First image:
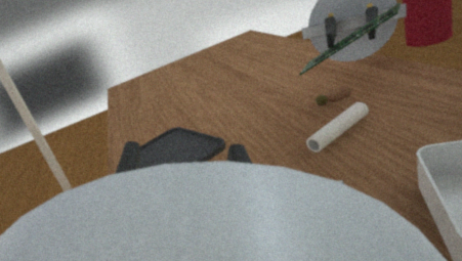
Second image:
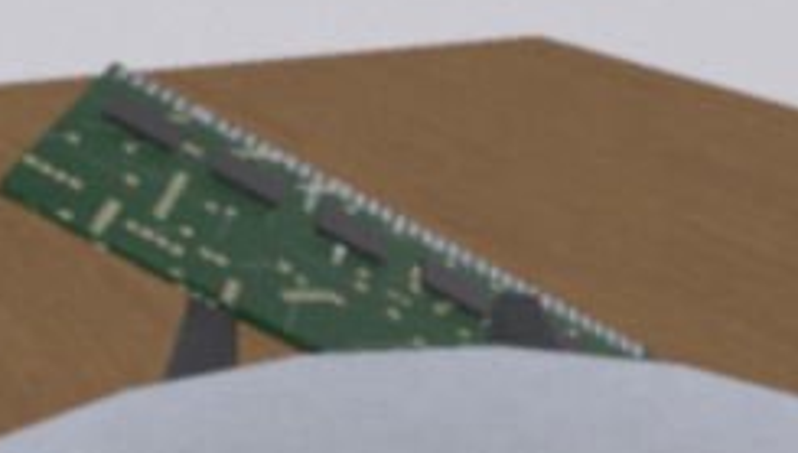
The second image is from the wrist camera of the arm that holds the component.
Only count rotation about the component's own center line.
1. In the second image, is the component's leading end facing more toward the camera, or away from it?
away
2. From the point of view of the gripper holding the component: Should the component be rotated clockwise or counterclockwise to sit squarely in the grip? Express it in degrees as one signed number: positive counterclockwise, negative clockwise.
26.0
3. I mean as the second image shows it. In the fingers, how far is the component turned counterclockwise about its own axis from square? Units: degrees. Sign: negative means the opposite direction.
-26.0
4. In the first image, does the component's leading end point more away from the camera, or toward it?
toward
